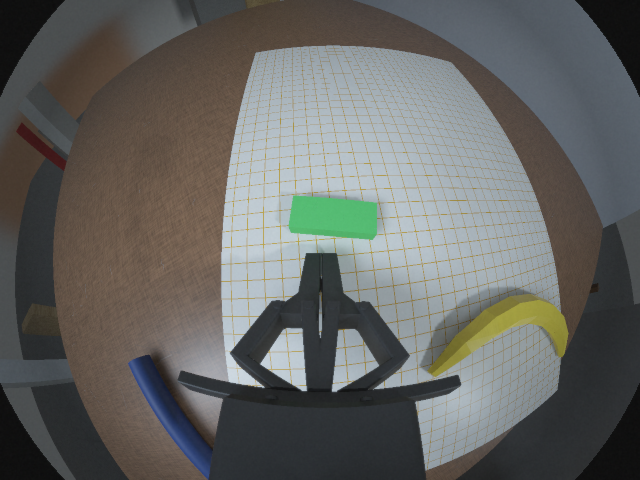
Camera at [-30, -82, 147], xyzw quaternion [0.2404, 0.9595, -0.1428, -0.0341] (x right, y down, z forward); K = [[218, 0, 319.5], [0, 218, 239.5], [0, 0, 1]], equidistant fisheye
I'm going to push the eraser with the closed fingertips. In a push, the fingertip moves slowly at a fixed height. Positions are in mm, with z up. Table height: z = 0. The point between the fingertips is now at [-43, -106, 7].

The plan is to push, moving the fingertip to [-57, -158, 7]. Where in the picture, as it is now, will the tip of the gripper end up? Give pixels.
[305, 191]

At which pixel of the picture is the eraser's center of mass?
[333, 217]

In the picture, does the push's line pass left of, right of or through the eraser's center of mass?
Left of it

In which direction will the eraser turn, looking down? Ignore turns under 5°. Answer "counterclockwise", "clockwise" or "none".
clockwise
